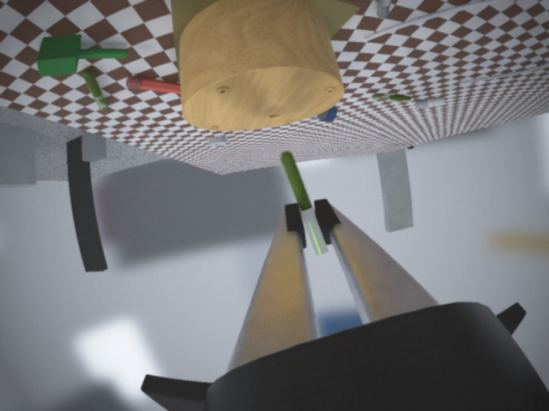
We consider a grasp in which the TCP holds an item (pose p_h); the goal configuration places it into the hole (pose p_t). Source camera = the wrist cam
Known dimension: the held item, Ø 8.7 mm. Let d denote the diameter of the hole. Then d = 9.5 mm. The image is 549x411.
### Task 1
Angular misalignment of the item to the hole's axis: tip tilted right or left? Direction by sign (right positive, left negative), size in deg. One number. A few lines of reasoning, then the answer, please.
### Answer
Tip at [284, 151]
50 mm back along its center line: [312, 224]
If it were straight, that would be at [296, 229]
The difference has a component of 16.5 px right
At about 1.56 px/mm, that's 16.5 / 1.56 = 10.6 mm
Its back end leans asin(10.6 / 50) = 12° that way, so its tip points left
=> -12
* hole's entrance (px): [275, 116]
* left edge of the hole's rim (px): [269, 117]
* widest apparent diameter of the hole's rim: 13 px
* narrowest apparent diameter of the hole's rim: 4 px
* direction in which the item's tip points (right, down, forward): [-0.36, -0.93, -0.08]
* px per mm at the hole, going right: 1.3
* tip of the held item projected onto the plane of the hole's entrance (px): [276, 105]
